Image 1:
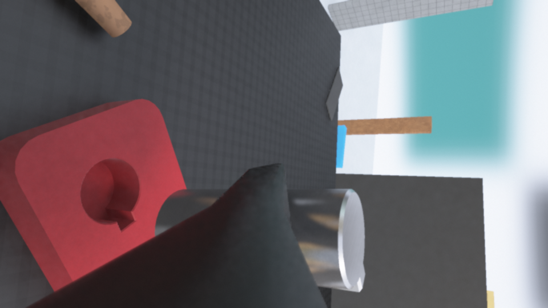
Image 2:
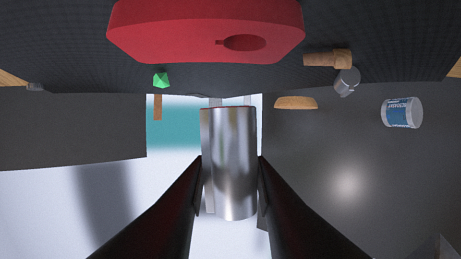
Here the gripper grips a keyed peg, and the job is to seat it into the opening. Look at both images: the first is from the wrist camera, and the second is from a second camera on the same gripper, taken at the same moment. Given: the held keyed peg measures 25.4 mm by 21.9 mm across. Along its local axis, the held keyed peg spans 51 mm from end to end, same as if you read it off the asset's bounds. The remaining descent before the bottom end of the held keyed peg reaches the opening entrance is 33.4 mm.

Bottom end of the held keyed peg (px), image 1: (182, 226)
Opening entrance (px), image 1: (113, 190)
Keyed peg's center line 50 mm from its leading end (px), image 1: (349, 237)
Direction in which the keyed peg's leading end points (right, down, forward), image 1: [-0.89, 0.05, 0.45]
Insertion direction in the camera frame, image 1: [-0.90, -0.01, 0.44]
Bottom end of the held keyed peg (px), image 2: (232, 107)
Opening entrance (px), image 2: (244, 44)
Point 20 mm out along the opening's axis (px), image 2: (245, 81)
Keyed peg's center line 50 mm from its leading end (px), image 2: (235, 208)
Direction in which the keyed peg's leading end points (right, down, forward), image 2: [-0.04, -1.00, -0.08]
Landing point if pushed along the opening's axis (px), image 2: (232, 38)
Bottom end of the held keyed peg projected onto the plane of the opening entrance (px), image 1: (107, 215)

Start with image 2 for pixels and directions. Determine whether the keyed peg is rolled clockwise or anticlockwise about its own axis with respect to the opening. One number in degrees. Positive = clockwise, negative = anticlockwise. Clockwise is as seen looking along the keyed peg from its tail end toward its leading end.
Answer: -4

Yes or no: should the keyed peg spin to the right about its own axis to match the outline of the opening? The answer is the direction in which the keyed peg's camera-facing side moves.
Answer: Yes

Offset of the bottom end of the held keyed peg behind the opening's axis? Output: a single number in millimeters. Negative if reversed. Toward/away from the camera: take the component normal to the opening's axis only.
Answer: -6

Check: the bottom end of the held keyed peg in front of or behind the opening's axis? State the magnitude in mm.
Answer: In front, 6 mm

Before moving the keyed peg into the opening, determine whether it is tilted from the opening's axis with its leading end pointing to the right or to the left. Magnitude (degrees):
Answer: Left, 3 deg

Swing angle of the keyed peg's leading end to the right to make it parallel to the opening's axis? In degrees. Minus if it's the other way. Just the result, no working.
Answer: 3

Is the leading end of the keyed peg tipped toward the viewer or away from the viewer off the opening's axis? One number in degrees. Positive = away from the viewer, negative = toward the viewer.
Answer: -1

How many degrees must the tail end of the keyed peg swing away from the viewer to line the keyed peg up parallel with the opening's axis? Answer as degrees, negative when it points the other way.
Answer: -1
